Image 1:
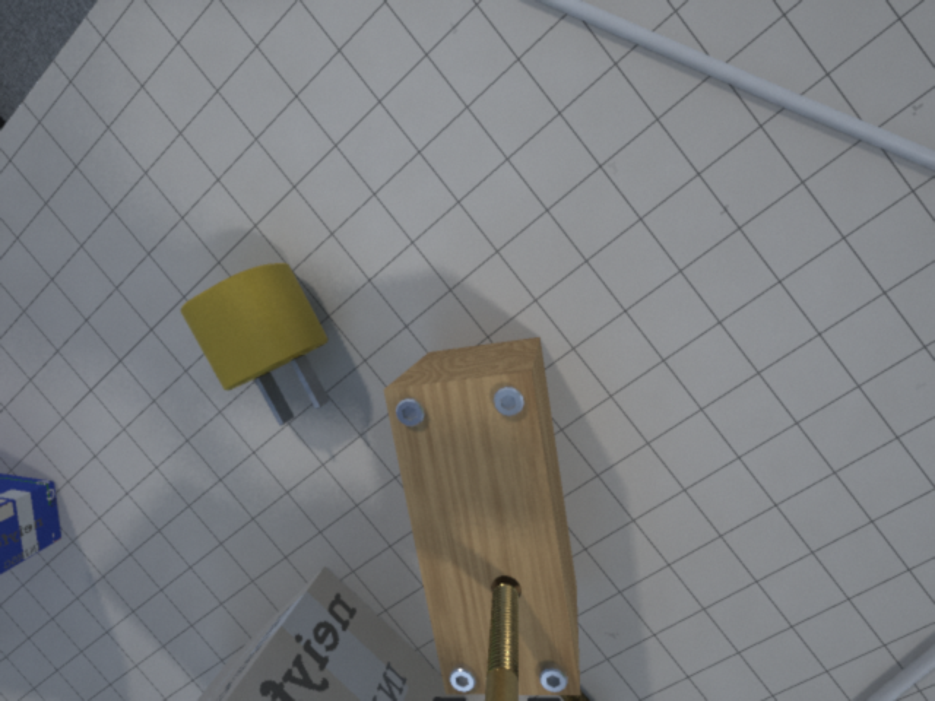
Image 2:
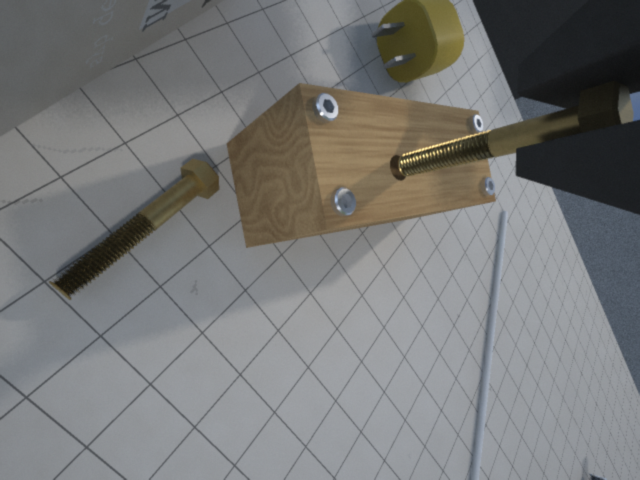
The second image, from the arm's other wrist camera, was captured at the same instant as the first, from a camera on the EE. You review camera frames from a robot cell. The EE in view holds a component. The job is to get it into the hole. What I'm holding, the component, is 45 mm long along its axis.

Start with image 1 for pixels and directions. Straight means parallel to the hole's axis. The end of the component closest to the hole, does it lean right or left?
It leans left.
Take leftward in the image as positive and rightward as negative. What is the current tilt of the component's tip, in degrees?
5°
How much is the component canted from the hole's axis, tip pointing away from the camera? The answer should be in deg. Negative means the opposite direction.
1
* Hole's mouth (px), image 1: (506, 589)
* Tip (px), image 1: (505, 595)
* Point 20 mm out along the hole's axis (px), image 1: (495, 656)
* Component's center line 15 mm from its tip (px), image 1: (503, 645)
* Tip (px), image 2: (405, 165)
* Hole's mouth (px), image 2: (398, 167)
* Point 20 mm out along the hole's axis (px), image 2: (468, 142)
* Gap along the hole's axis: 2 mm
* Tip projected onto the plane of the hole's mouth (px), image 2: (398, 167)
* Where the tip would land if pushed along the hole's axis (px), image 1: (506, 589)
